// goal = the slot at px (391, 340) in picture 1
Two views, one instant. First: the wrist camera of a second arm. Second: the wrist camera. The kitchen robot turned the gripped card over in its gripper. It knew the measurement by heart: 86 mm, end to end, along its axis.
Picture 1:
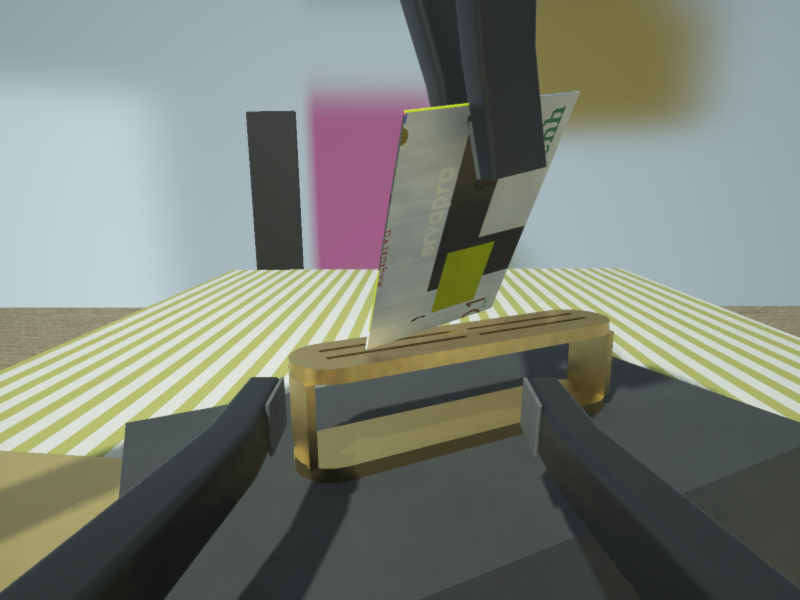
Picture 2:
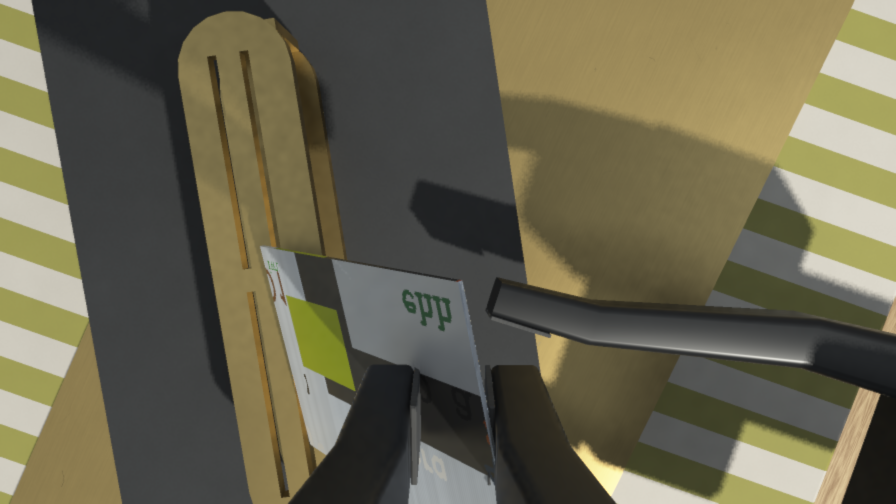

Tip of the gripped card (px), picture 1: [432, 327]
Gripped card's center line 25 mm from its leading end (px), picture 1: [446, 278]
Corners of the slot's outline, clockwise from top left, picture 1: [318, 350], [452, 330], [456, 331], [320, 352]
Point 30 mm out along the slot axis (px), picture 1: [390, 260]
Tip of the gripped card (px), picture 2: [287, 347]
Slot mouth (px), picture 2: [268, 395]
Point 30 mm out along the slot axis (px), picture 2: [234, 429]
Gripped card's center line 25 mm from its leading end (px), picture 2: [329, 366]
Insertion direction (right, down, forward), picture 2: [0.02, -0.06, 1.00]
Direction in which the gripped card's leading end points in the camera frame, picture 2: [-0.56, -0.07, 0.83]
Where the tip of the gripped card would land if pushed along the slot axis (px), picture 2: [291, 343]
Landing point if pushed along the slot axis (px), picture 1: [432, 341]
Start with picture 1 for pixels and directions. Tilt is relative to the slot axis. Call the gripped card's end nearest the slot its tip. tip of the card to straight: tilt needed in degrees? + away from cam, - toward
-34°
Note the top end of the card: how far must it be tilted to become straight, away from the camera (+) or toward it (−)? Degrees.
34°
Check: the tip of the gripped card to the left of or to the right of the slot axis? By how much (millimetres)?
15 mm right
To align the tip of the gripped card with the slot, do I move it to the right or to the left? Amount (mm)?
15 mm left
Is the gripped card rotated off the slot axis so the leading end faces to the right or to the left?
Left
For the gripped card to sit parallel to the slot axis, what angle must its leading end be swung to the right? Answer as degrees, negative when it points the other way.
10
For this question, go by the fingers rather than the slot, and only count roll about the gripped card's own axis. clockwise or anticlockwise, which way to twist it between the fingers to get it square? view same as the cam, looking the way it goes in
clockwise
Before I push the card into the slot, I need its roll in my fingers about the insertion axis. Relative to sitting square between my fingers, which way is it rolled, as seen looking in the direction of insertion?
Counterclockwise
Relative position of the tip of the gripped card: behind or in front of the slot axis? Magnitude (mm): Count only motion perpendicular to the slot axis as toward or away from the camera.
2 mm in front
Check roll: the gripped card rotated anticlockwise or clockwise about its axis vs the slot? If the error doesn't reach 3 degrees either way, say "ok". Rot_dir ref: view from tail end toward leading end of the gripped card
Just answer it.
Anticlockwise
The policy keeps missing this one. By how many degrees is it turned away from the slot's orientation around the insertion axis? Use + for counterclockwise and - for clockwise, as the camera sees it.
5°
